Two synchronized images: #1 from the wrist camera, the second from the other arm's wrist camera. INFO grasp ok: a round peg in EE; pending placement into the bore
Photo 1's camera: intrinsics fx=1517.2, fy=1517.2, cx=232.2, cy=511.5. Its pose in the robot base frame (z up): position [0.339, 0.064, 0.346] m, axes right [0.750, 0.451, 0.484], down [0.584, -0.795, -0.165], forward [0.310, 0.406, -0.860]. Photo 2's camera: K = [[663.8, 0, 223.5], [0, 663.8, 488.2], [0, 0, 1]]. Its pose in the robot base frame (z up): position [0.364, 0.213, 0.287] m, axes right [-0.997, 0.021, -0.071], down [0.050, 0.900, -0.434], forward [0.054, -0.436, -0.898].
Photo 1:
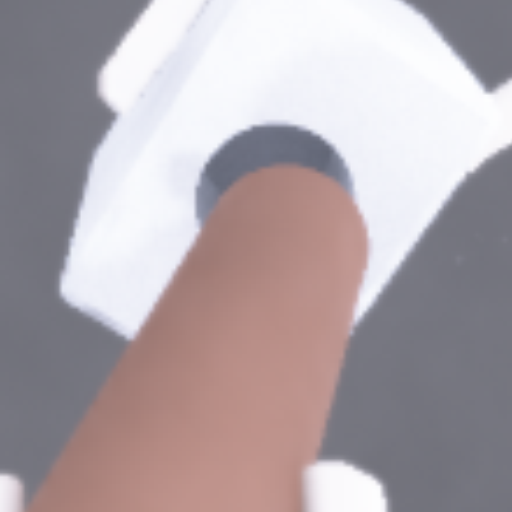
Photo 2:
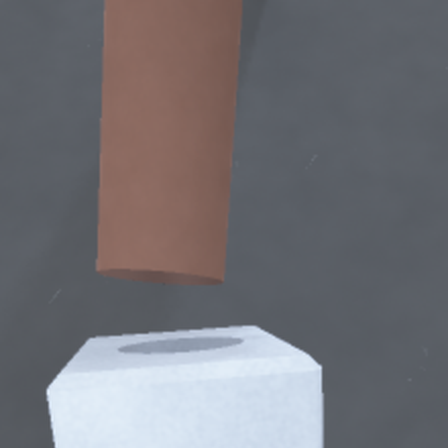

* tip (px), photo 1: (287, 246)
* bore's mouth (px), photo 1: (275, 204)
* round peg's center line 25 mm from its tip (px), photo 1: (250, 332)
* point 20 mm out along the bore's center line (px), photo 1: (284, 261)
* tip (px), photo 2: (161, 277)
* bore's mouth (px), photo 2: (180, 344)
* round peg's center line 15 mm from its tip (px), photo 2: (166, 154)
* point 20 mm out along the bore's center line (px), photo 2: (167, 181)
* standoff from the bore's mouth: 9 mm
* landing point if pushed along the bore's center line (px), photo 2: (167, 344)
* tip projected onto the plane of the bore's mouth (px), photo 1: (283, 222)
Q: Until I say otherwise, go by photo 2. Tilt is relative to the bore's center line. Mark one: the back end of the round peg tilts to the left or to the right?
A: right
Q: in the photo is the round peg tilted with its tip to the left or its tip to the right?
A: left
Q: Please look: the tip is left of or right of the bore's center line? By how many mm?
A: 2 mm left
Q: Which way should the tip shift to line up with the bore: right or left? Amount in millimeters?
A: 2 mm right
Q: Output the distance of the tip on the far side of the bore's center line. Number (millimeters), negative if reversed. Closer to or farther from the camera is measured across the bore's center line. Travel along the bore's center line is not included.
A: +1
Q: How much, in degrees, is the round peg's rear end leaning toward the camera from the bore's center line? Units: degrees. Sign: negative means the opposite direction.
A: -6
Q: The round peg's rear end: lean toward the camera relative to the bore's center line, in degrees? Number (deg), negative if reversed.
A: -6
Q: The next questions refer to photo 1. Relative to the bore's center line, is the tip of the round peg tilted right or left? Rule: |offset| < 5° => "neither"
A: right
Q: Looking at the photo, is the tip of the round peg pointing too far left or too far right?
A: It's pointing too far right.
